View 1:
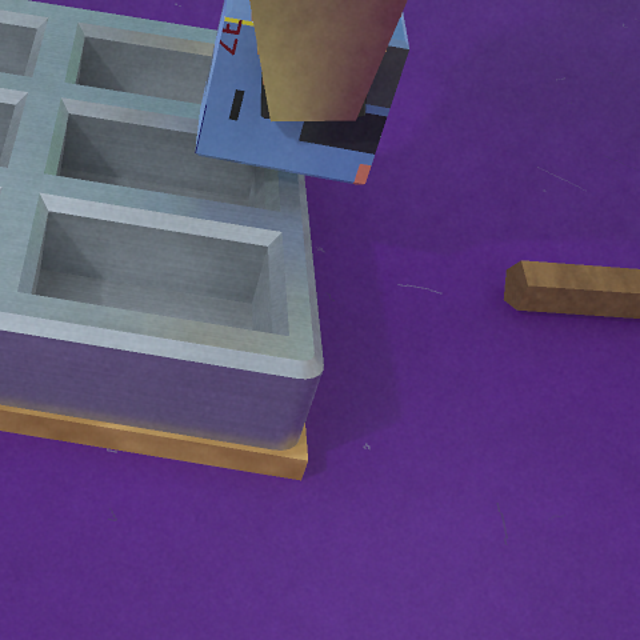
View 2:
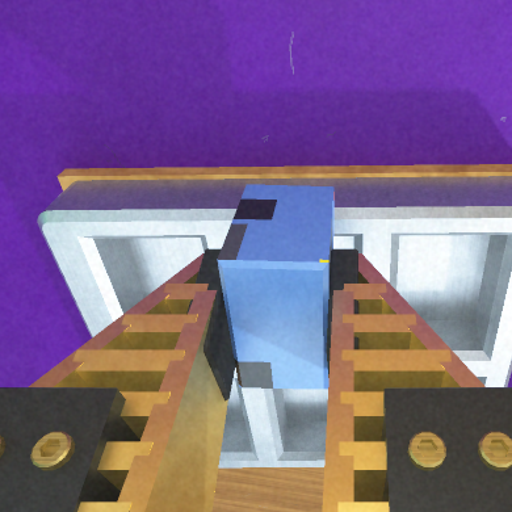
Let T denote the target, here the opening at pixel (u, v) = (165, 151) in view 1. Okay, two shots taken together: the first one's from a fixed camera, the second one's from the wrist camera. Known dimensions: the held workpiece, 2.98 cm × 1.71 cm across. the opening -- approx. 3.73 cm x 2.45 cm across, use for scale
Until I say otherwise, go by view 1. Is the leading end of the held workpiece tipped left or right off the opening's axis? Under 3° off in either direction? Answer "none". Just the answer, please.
none
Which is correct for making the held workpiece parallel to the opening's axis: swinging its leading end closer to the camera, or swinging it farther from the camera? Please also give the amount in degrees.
0.0°
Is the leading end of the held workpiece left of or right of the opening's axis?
Right
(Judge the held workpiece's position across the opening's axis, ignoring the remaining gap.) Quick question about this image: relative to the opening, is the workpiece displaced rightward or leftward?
It's displaced rightward.
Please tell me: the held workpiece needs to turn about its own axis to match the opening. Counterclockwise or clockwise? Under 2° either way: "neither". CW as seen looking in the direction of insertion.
Counterclockwise
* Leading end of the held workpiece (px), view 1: (278, 149)
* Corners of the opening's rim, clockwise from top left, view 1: (70, 104), (265, 135), (268, 203), (56, 169)
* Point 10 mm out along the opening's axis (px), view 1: (175, 102)
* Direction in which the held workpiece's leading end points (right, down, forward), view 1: [-0.11, 0.77, 0.62]
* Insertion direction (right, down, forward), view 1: [-0.11, 0.77, 0.62]
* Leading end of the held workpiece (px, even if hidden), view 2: (294, 246)
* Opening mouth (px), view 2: (305, 304)
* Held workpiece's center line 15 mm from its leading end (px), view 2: (286, 290)
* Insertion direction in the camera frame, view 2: [0.00, -0.61, 0.80]
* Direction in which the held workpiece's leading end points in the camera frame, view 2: [0.00, -0.61, 0.80]
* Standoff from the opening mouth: 4 mm
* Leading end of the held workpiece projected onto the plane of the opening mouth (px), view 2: (295, 236)
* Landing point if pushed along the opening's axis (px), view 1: (273, 167)
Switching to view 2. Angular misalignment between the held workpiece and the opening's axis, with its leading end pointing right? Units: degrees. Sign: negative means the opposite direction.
0.0
